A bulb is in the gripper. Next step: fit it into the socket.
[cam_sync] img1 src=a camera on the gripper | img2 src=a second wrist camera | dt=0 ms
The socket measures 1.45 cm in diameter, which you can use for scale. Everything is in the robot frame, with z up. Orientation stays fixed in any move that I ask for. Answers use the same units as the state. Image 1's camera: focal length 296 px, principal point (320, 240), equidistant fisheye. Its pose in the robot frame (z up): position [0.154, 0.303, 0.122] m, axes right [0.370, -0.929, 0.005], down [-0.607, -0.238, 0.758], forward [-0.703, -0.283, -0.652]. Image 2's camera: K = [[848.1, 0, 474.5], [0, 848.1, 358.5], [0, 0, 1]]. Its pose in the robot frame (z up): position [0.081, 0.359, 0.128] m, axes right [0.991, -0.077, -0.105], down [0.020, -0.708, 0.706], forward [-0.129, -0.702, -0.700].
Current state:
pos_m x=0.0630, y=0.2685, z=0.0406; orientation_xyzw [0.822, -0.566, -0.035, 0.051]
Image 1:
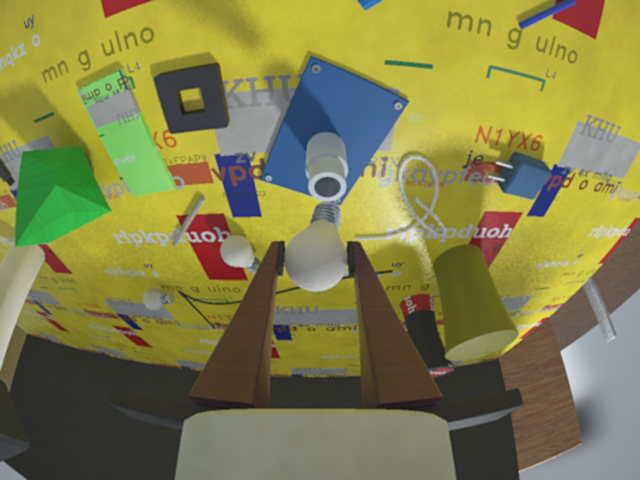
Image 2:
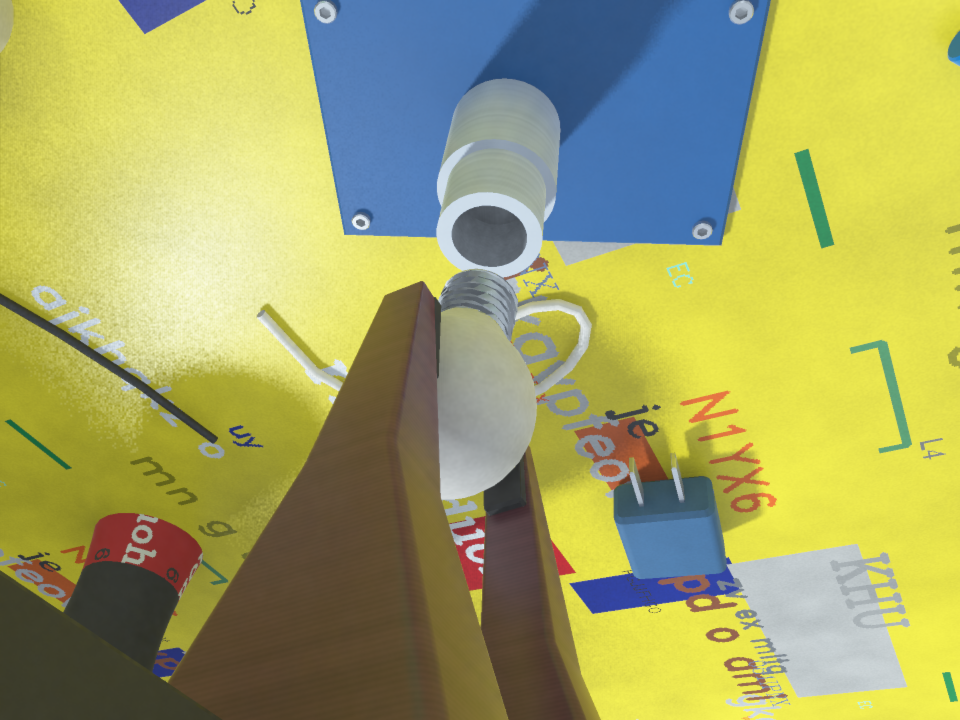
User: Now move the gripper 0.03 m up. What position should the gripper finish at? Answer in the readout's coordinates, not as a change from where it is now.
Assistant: x=0.0630, y=0.2685, z=0.0706
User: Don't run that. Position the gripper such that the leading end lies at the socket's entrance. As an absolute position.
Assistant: x=0.0629, y=0.2684, z=0.0219
